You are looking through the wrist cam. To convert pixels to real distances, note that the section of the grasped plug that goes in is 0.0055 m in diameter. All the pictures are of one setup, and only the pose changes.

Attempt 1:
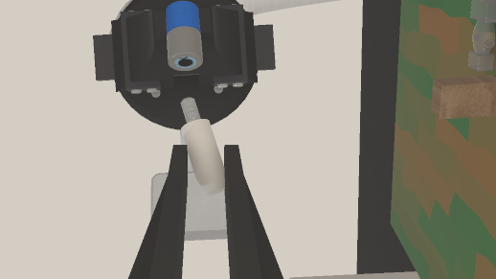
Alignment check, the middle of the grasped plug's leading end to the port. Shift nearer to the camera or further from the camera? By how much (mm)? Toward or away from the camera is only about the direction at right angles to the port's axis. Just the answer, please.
2.9 mm nearer

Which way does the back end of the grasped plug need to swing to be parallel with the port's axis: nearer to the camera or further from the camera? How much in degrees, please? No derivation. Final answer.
3° nearer

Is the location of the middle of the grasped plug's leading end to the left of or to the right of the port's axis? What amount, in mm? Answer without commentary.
0.4 mm left
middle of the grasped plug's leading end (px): [187, 99]
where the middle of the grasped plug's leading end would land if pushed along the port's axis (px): [184, 66]

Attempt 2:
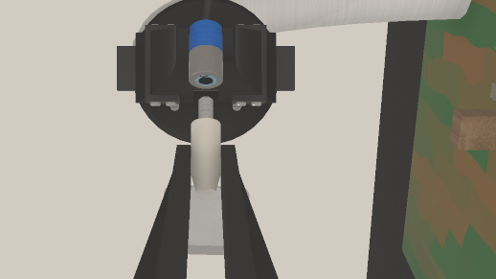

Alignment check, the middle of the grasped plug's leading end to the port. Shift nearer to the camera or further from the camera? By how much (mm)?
0.0 mm

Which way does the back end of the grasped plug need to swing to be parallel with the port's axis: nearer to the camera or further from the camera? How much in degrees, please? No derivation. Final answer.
0°

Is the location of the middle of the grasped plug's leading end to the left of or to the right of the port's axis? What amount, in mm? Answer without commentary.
0.0 mm
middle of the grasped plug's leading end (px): [205, 98]
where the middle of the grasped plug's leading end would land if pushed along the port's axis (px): [205, 80]

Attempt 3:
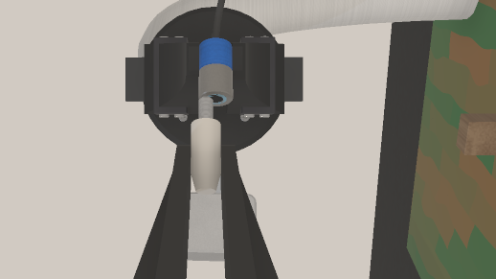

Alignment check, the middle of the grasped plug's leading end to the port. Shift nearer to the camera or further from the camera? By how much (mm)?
4.1 mm further

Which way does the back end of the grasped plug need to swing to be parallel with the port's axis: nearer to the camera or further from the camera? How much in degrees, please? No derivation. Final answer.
1° further

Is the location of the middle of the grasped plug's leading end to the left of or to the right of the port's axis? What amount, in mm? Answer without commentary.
3.9 mm left
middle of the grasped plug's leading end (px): [205, 98]
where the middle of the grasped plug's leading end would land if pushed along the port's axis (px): [205, 94]

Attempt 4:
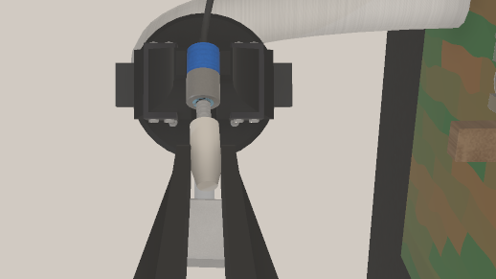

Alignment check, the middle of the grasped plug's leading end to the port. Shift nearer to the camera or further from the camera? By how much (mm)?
1.5 mm further

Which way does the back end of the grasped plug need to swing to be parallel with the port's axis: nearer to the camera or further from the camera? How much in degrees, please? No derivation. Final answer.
10° further

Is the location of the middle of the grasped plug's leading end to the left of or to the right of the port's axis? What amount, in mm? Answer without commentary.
0.0 mm
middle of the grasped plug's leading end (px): [203, 102]
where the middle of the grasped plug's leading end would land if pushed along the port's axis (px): [203, 101]

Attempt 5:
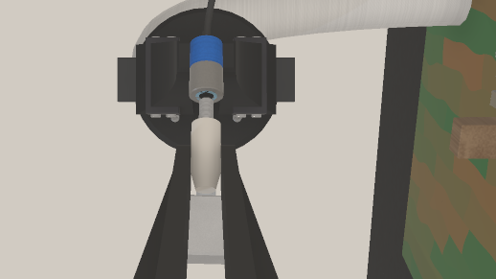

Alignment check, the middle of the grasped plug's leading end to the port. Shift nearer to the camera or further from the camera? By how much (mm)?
2.0 mm further

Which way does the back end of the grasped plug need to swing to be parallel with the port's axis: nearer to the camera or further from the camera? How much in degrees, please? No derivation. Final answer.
3° further

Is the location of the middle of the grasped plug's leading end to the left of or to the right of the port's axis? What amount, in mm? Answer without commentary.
0.0 mm
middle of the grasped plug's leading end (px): [206, 99]
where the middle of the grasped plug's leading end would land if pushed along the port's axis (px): [206, 93]

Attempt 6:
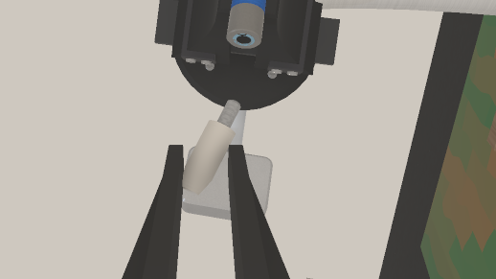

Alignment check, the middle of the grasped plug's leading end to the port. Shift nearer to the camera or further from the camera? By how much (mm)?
4.0 mm nearer

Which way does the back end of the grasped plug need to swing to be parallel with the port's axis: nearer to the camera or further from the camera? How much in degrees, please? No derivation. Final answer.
7° nearer
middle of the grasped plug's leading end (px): [235, 102]
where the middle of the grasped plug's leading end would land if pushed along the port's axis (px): [243, 45]

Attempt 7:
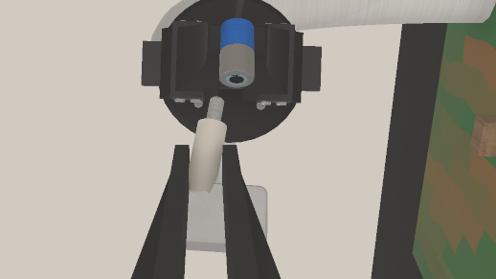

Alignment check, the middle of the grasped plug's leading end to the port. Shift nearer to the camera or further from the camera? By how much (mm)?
0.0 mm

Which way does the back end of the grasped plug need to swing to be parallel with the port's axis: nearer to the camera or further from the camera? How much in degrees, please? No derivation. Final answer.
2° nearer

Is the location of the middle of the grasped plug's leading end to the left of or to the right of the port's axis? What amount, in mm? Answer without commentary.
7.1 mm left
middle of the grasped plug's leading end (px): [217, 98]
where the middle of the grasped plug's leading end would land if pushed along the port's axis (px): [218, 79]

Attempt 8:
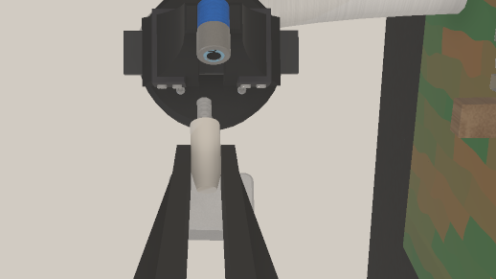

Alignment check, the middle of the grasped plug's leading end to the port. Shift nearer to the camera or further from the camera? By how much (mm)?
1.4 mm nearer

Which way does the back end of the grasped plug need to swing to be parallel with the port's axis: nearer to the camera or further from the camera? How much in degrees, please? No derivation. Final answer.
2° further

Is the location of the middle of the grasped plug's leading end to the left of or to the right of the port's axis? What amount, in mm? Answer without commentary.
4.0 mm left
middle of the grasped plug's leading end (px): [204, 99]
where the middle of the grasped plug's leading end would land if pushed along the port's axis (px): [203, 58]
